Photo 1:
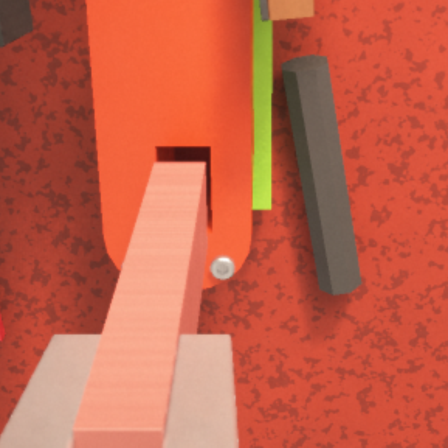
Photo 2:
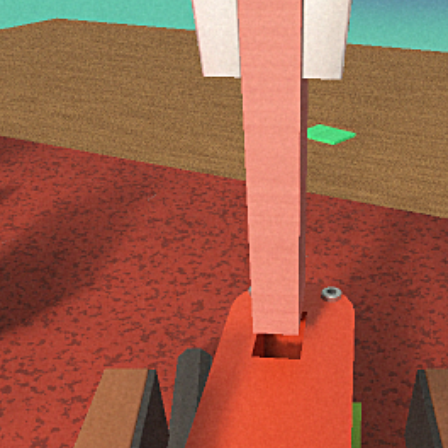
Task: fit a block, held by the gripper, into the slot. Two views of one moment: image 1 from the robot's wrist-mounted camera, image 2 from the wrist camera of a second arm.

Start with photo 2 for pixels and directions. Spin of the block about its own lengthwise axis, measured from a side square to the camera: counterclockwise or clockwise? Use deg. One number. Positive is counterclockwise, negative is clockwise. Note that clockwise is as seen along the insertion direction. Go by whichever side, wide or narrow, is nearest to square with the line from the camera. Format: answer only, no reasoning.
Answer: -7

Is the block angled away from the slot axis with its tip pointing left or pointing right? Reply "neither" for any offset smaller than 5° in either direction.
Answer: neither
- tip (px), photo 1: (181, 204)
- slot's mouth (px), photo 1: (184, 190)
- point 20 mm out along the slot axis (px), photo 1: (172, 248)
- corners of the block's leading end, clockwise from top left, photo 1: (154, 162), (205, 162), (207, 246), (158, 246)
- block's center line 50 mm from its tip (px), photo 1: (140, 404)
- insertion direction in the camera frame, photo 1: [0.00, -0.33, 0.95]
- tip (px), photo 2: (280, 311)
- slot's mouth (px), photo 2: (280, 333)
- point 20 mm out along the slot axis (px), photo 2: (279, 247)
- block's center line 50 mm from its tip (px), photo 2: (276, 44)
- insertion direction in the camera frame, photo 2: [0.00, 0.80, 0.60]
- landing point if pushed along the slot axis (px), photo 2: (280, 333)
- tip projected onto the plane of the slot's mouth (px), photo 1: (184, 190)
